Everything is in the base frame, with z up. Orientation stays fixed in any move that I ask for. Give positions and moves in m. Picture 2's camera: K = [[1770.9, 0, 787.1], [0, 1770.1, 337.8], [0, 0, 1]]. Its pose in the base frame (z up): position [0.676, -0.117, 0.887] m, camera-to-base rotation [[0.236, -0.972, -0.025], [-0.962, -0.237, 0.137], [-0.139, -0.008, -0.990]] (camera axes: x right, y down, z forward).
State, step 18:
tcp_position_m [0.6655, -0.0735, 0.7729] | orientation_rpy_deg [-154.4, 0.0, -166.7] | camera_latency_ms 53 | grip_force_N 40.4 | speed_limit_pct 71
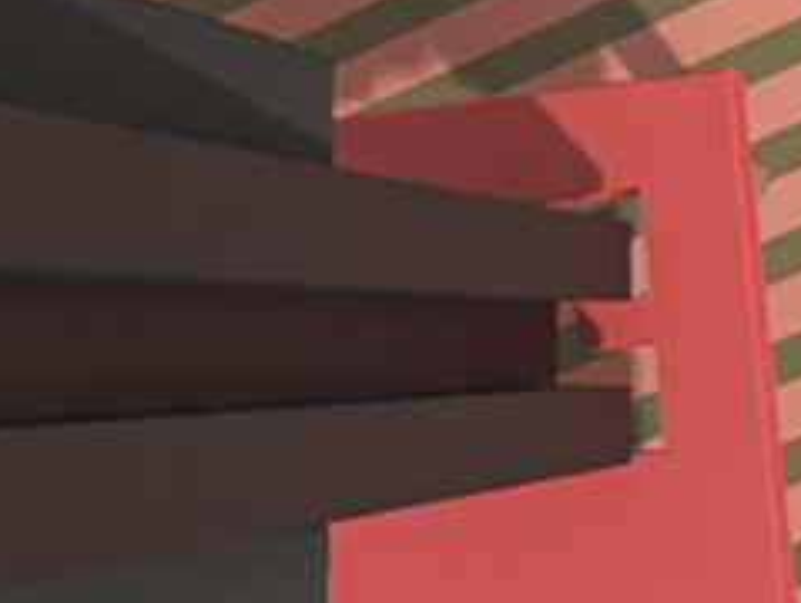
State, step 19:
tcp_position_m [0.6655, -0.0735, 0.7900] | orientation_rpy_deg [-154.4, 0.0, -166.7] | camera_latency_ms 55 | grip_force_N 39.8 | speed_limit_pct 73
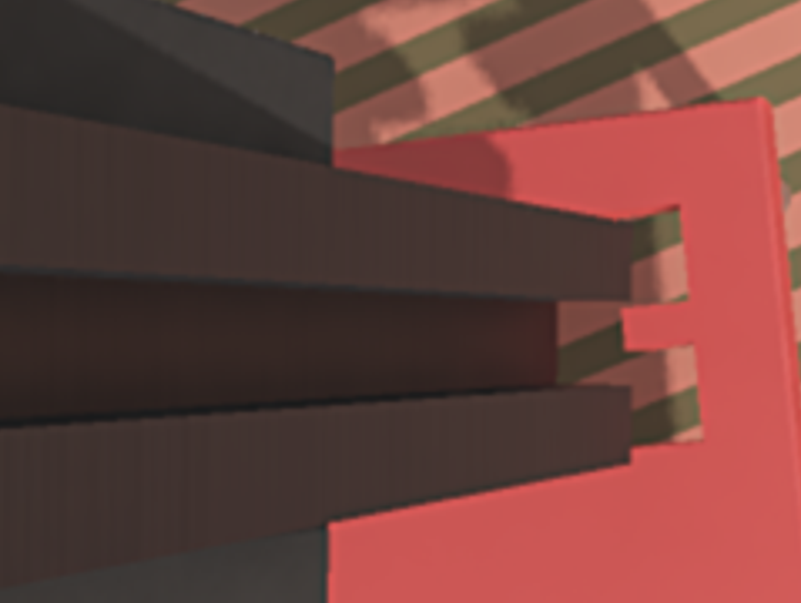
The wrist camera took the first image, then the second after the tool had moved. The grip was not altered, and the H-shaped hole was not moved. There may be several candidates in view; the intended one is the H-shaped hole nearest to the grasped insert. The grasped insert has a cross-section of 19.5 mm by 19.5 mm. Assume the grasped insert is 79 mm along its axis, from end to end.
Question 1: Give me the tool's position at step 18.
[0.6655, -0.0735, 0.7729]
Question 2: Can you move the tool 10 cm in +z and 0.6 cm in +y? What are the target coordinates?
[0.6655, -0.0675, 0.8900]
